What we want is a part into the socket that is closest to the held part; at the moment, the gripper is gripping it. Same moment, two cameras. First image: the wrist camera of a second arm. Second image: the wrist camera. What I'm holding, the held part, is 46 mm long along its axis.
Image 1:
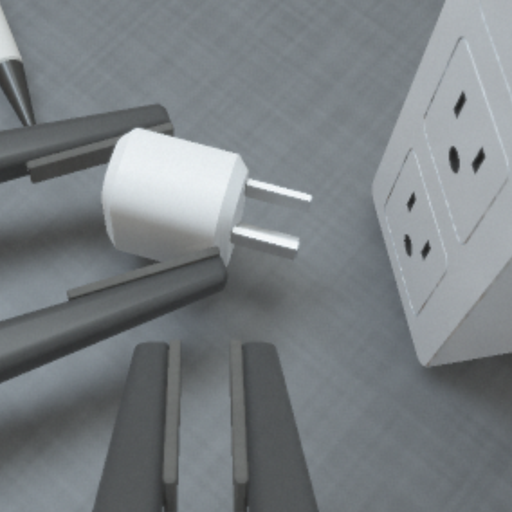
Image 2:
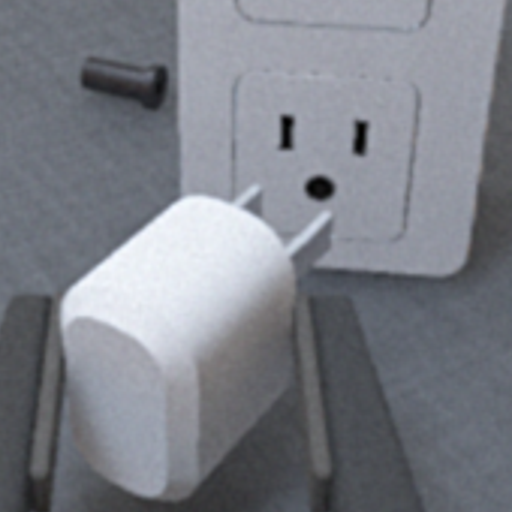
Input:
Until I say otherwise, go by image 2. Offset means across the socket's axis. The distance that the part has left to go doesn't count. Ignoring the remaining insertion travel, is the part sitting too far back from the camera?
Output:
No.
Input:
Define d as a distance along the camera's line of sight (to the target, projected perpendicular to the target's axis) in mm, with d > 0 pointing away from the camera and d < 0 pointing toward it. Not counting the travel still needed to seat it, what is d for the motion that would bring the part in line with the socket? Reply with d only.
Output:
1.5
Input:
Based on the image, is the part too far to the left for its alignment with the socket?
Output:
Yes
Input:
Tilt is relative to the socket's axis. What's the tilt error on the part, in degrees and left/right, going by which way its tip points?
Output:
27° right
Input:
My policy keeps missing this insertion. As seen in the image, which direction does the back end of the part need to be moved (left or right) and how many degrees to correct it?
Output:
Right, 27 degrees
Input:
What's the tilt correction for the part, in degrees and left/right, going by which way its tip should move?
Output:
27° left
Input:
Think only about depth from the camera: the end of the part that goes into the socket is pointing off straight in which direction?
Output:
Toward the camera
